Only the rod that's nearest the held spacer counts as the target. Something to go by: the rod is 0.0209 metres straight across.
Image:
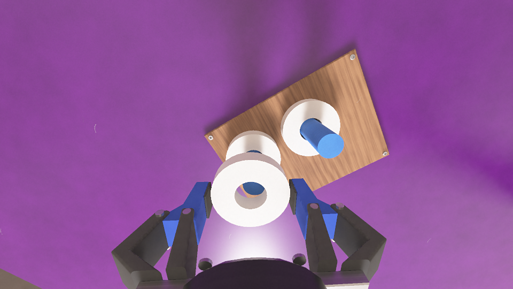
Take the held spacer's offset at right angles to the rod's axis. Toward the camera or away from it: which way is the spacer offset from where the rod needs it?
Toward
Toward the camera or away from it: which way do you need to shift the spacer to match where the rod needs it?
Away
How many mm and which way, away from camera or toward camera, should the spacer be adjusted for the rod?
2.1 mm away from the camera.
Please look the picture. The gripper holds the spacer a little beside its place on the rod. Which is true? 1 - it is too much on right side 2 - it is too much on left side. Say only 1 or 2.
2
